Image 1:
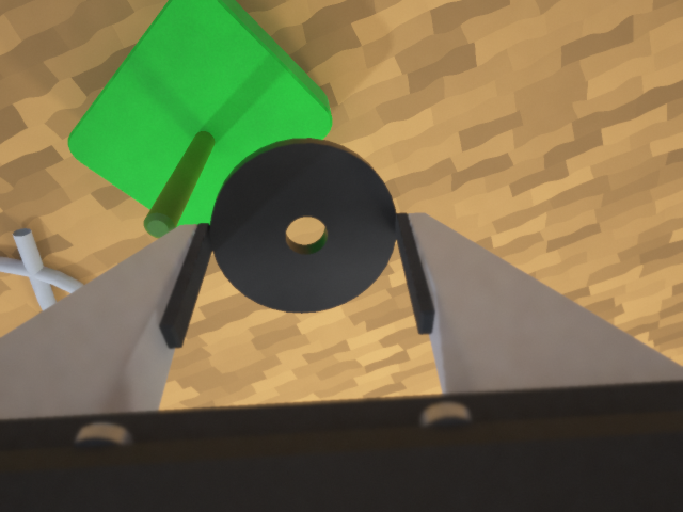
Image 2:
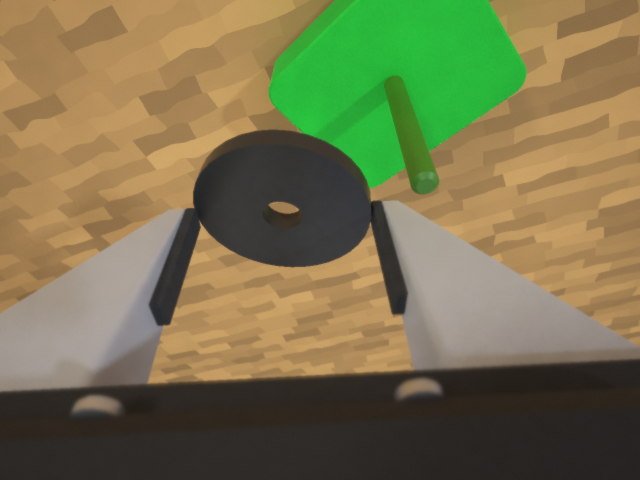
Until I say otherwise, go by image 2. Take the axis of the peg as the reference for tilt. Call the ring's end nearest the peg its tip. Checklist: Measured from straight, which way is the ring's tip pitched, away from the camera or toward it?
The tip is pitched 6° toward the camera.
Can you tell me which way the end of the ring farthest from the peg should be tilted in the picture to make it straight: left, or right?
Right
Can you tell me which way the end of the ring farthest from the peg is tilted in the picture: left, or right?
Left
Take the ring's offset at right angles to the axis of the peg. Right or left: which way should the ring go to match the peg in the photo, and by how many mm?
Right, 34.4 mm
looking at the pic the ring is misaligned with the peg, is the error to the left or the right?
to the left
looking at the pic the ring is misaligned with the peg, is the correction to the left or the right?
to the right
